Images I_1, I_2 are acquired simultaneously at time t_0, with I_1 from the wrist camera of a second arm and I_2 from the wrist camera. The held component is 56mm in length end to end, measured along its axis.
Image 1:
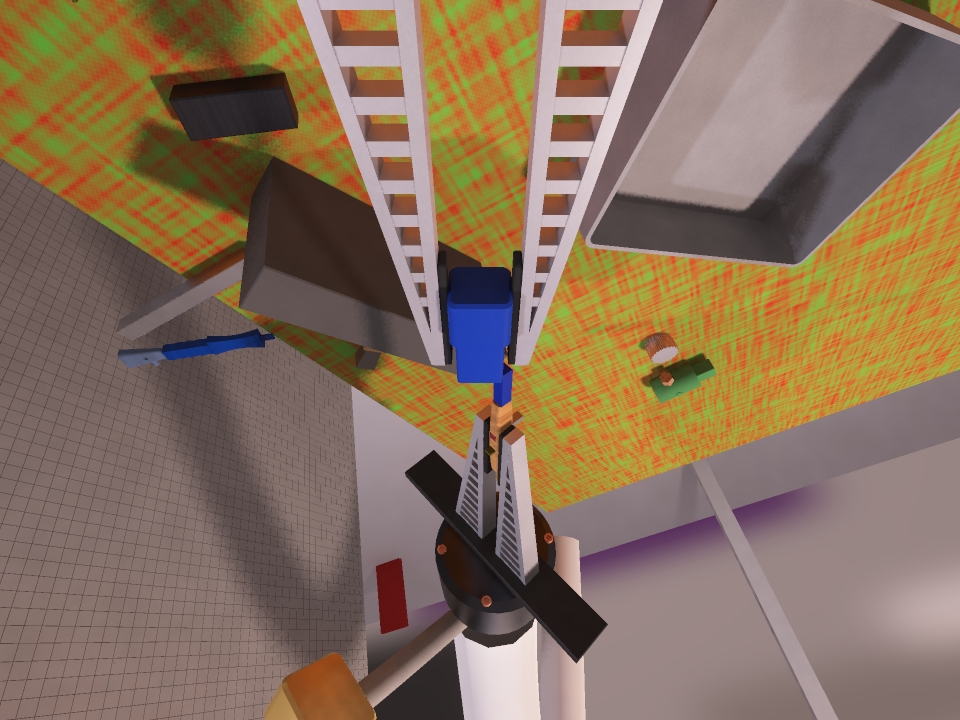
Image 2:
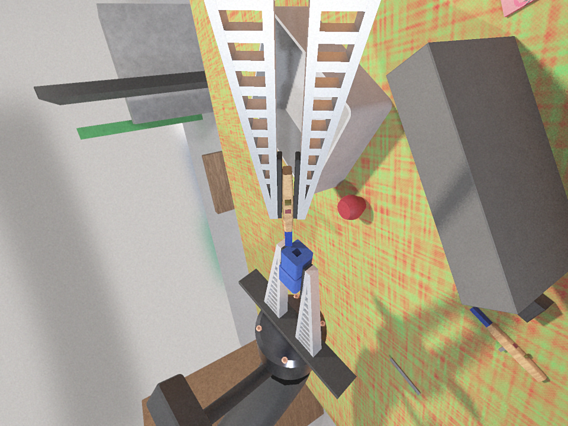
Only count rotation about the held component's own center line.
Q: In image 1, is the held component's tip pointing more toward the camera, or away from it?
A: toward
